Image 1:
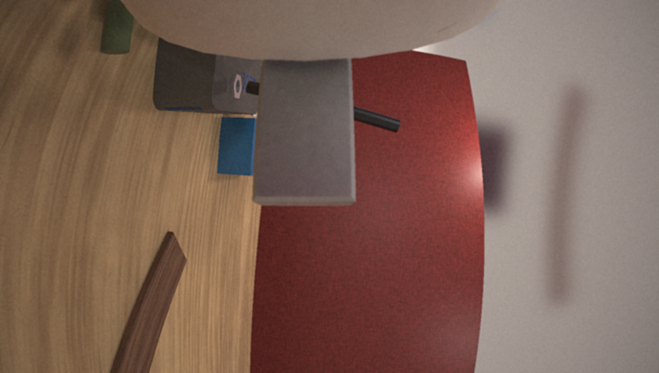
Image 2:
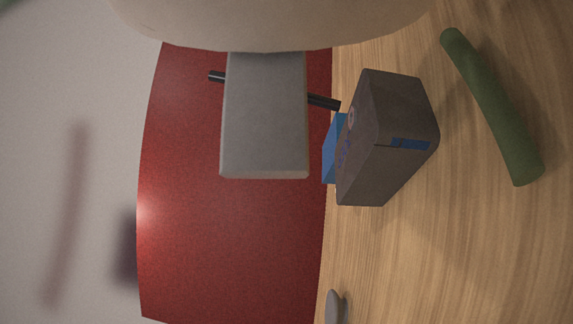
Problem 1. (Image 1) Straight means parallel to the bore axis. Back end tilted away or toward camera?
toward

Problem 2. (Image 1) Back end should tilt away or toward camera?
away

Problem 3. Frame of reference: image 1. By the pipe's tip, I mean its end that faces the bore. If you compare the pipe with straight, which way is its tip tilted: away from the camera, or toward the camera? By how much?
Away from the camera, 5 degrees

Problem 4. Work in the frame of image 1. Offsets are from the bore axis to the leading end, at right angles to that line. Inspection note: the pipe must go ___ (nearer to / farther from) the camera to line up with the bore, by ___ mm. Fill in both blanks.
Farther from, 6.9 mm

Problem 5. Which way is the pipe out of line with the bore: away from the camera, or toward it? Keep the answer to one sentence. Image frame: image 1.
It is out of line toward the camera.

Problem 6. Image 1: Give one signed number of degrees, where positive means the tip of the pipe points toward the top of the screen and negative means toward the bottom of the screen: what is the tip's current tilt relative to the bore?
11

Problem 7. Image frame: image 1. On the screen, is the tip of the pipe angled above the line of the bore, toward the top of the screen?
Yes

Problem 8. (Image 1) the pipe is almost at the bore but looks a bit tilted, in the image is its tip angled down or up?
its tip is angled up.
